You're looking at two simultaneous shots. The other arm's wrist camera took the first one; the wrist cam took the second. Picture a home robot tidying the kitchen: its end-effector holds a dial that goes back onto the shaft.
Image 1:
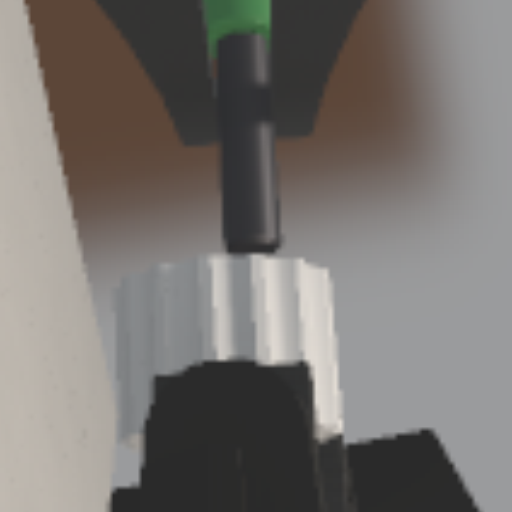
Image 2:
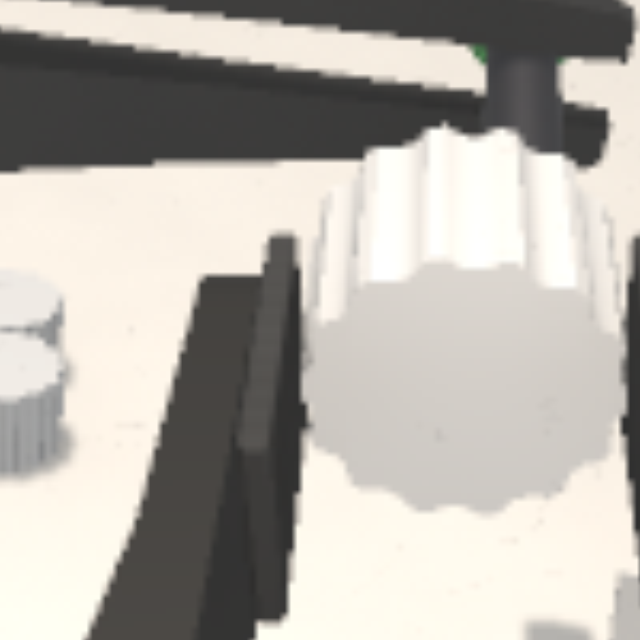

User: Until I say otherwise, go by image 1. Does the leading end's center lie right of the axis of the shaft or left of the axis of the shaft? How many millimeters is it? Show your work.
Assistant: Leading end at x=222, y=285, shaft at x=253, y=250
Gap along the axis ≈ 5.6 mm
Pushed straight on, it lands at x=219, y=240
Its miss has a component of 32.6 px left
Scale that way ≈ 8.32 px/mm
Offset = 32.6 / 8.32 = 3.9 mm
Answer: Left, 3.9 mm
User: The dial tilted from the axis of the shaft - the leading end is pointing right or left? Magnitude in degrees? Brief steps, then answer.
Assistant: Leading end at x=222, y=285
10 mm back along its center line: x=227, y=370
If it were straight, that would be at x=226, y=370
The difference has a component of 0.8 px right
At about 8.72 px/mm, that's 0.8 / 8.72 = 0.1 mm
Its back end leans asin(0.1 / 10) = 1° that way, so its leading end points left
Answer: Left, 1°
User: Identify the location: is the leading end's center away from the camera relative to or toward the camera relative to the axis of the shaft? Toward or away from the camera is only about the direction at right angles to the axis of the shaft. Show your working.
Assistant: Image 1: leading end at x=222, y=285, shaft at x=253, y=250
Image 2: leading end at x=462, y=254, shaft at x=524, y=188
Let g be the gap along the axis, d the offset away from image 1's camera, and s the offset to the right in image 1
s ≈ -3.9 mm
In image 1 it looks 3.9 mm out along the axis: 0.95 g + 0.32 d = 3.9
In image 2 it looks -5.2 mm across the axis (right is positive): 0.98 d + 0.22 s = -5.2
Solving: g = 5.6 mm, d = -4.4 mm
Answer: Toward
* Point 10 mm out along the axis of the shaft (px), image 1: x=257, y=330
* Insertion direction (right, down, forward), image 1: [-0.04, -0.96, 0.29]
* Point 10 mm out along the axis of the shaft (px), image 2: x=525, y=257
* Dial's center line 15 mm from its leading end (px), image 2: x=464, y=370
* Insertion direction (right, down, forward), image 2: [0.03, -0.59, 0.81]
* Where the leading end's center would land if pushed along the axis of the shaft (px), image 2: x=464, y=216
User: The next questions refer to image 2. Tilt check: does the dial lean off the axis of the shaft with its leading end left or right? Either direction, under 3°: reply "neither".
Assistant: neither
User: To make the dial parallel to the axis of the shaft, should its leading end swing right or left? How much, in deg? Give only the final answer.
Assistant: Right, 2°
